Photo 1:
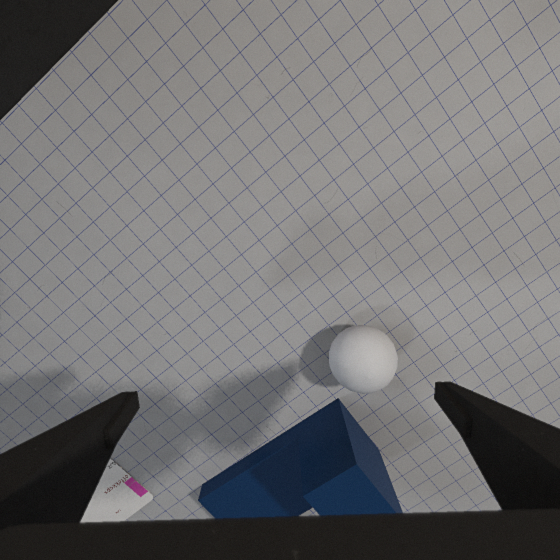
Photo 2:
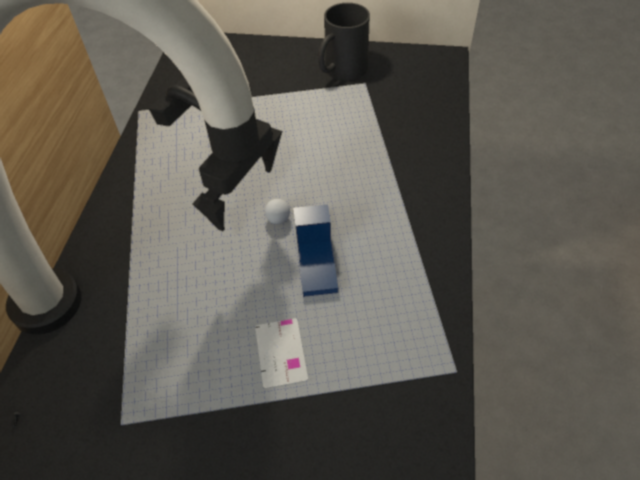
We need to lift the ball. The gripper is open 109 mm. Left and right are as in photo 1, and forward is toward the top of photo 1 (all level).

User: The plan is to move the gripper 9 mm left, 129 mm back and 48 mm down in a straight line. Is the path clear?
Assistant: No.
